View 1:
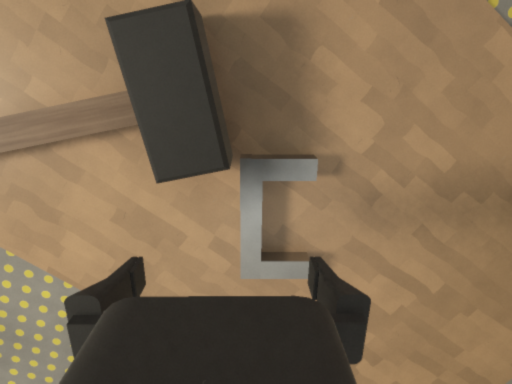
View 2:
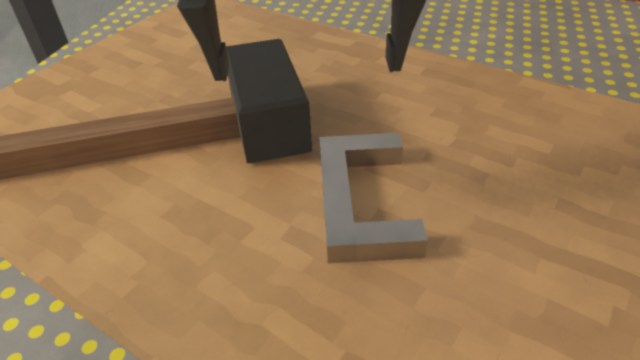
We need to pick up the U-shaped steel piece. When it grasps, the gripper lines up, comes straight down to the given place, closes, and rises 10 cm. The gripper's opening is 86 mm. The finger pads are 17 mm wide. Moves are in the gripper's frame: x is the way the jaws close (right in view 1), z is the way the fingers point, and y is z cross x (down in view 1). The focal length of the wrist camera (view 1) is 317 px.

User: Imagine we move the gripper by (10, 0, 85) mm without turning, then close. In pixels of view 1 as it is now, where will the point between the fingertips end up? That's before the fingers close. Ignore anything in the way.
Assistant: (246, 209)

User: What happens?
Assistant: It's held firmly, and lifts cleanly.

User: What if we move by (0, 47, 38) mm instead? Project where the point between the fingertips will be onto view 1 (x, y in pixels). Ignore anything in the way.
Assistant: (231, 297)

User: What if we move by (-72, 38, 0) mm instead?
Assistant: (99, 328)
